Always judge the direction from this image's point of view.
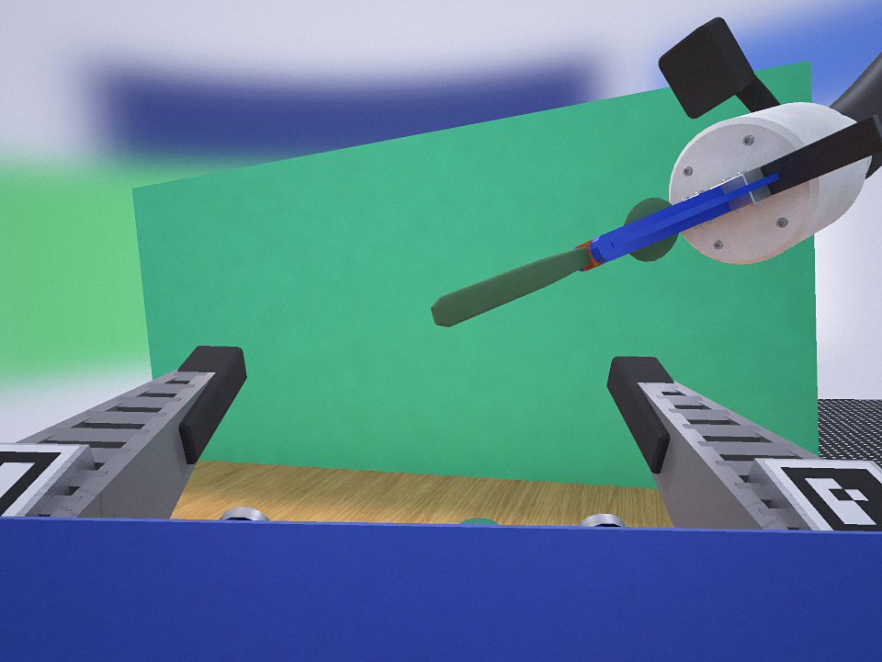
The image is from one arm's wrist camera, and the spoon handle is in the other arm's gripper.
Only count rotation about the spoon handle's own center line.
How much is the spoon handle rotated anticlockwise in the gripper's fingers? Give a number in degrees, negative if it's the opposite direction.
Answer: -12.6
